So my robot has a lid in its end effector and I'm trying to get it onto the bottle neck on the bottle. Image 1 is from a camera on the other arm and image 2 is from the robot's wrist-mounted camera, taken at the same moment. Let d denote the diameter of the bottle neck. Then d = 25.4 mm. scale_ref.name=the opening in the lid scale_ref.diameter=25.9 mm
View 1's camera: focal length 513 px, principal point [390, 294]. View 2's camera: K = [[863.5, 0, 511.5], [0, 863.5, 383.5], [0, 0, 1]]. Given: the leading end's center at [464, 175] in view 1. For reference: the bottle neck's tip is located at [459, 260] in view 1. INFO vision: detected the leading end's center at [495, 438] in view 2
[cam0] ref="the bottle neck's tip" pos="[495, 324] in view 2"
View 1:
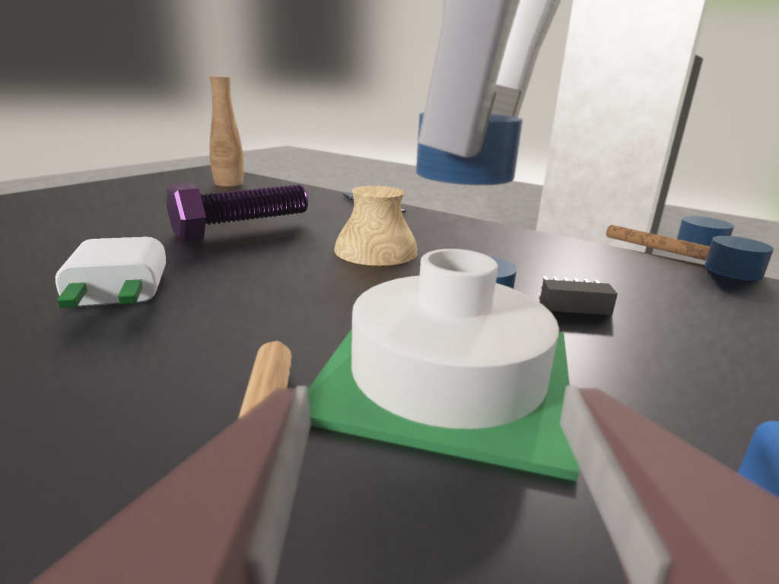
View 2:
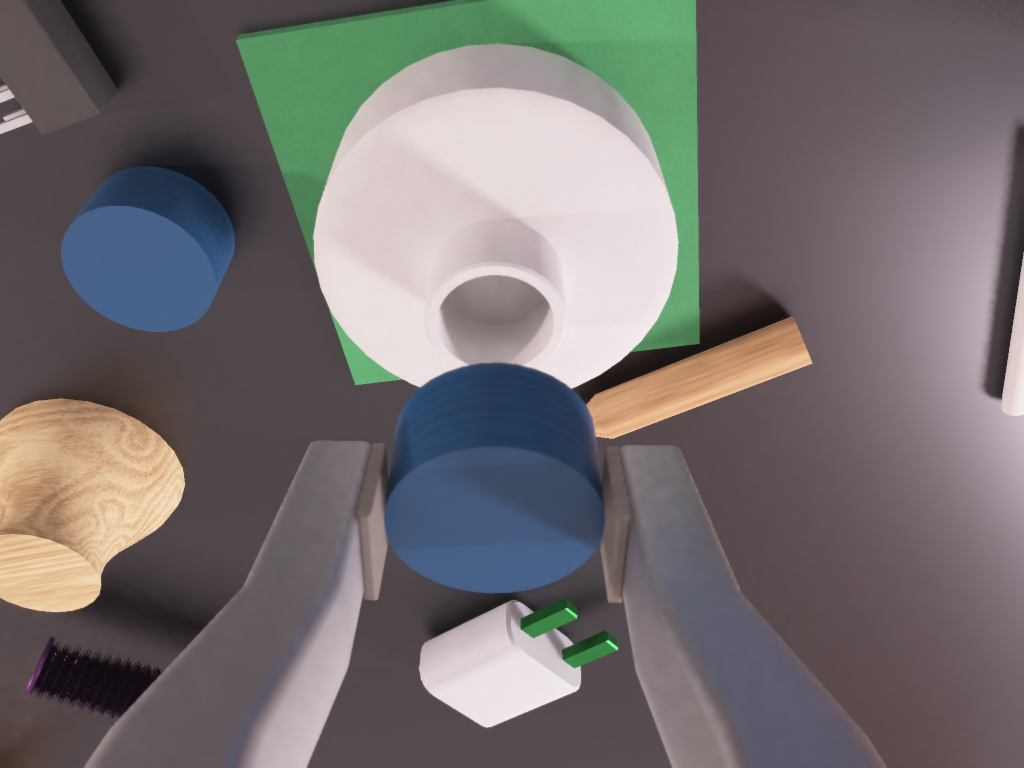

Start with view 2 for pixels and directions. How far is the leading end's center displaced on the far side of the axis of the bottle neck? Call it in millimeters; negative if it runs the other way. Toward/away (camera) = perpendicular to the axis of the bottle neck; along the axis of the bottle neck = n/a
1
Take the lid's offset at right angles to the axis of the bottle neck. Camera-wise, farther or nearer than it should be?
Farther
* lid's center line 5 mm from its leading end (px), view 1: [466, 158]
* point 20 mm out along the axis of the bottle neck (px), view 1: [465, 201]
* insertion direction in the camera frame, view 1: [-0.04, 0.91, 0.40]
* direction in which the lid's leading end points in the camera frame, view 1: [-0.04, 0.91, 0.40]
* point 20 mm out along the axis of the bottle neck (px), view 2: [494, 398]
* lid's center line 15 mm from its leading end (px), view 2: [494, 513]
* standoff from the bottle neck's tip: 28 mm
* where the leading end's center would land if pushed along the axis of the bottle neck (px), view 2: [496, 329]
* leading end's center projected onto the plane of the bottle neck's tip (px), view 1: [456, 260]
